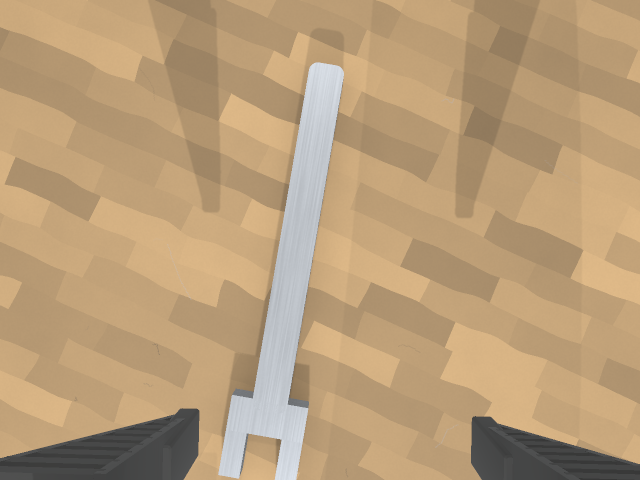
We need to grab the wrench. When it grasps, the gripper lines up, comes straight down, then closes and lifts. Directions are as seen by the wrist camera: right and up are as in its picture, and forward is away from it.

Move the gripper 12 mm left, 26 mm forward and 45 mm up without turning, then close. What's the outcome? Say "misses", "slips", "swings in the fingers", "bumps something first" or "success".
misses

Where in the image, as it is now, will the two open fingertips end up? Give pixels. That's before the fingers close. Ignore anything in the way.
[186, 283] and [417, 289]
